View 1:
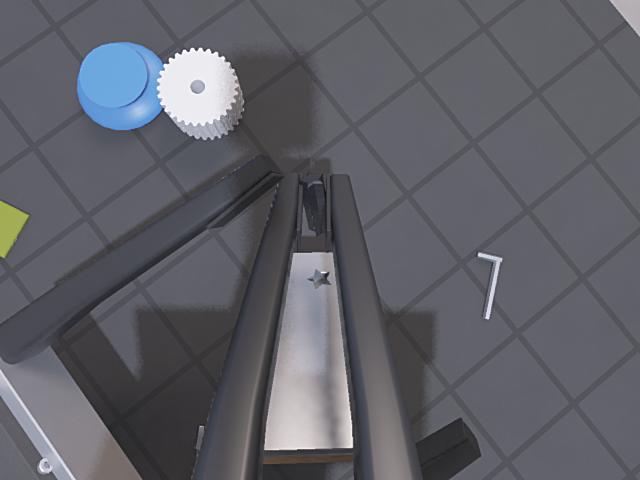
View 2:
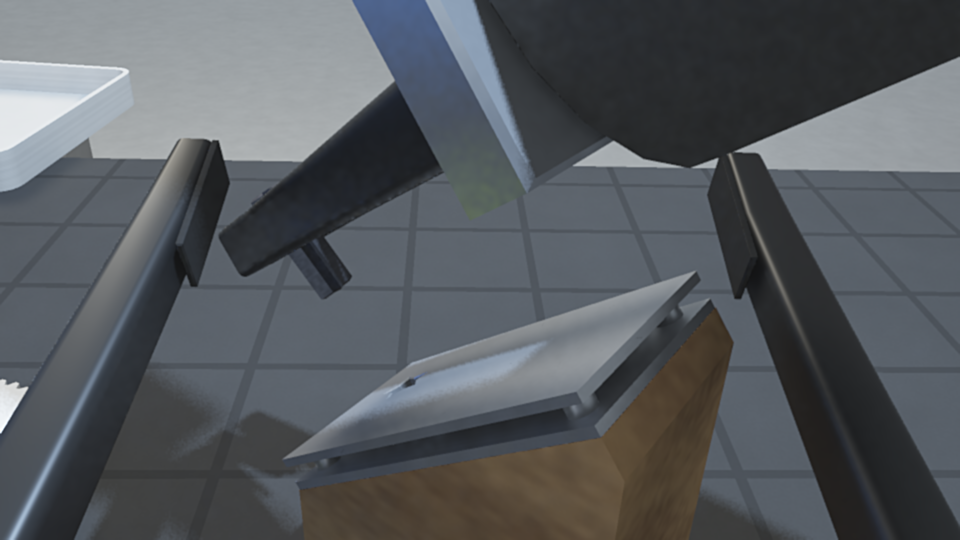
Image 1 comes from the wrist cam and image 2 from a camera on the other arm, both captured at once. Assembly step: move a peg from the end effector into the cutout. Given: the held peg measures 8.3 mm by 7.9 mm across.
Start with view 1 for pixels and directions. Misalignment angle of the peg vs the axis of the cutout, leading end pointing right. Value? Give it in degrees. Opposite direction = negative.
8

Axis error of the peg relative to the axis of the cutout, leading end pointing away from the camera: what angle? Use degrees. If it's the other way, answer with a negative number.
1

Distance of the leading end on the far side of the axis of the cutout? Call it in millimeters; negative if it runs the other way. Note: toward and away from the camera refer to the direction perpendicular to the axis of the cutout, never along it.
4.3
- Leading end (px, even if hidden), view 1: [320, 229]
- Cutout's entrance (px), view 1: [319, 278]
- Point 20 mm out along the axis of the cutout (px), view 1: [320, 245]
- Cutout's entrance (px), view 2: [404, 385]
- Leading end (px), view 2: [336, 290]
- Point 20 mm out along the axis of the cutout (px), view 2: [357, 301]
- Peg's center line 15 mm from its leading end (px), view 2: [293, 231]
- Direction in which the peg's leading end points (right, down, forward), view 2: [0.55, 0.81, 0.21]
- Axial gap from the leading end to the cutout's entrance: 24.0 mm
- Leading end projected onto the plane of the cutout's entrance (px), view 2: [391, 388]
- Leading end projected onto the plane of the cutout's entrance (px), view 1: [319, 269]
